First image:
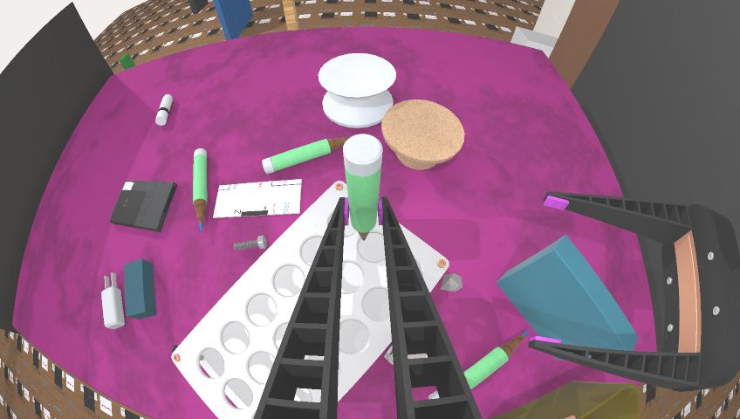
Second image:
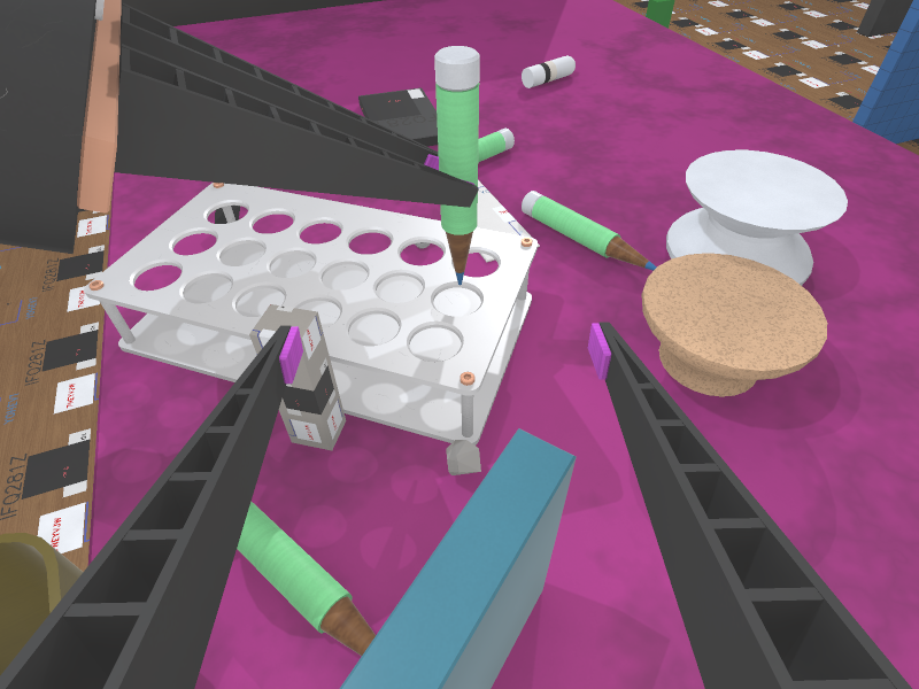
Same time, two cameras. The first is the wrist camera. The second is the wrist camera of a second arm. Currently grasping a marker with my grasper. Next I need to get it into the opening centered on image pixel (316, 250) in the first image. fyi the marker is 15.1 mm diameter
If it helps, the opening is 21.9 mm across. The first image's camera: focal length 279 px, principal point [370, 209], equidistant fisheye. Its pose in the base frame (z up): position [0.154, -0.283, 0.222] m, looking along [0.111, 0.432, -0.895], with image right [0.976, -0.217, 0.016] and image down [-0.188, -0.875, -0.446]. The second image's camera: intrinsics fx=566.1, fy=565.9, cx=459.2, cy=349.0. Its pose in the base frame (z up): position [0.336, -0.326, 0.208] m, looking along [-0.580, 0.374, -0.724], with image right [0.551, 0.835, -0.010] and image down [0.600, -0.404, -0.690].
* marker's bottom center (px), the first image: [363, 239]
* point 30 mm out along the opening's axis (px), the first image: [307, 234]
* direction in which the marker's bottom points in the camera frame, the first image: [-0.02, 0.45, 0.90]
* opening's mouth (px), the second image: [421, 250]
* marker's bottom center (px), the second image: [460, 284]
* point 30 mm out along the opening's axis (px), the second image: [417, 197]
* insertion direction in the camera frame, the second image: [0.01, 0.69, 0.72]
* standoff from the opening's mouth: 0.002 m
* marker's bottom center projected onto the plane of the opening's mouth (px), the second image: [460, 286]
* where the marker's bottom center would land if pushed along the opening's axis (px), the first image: [363, 240]

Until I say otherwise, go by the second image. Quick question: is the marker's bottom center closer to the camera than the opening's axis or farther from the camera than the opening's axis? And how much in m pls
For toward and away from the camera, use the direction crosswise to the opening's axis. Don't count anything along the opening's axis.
0.029 m closer

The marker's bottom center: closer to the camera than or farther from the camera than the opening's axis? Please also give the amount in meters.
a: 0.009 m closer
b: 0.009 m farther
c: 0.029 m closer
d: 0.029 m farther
c

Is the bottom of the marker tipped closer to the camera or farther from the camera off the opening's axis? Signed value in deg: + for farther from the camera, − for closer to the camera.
0
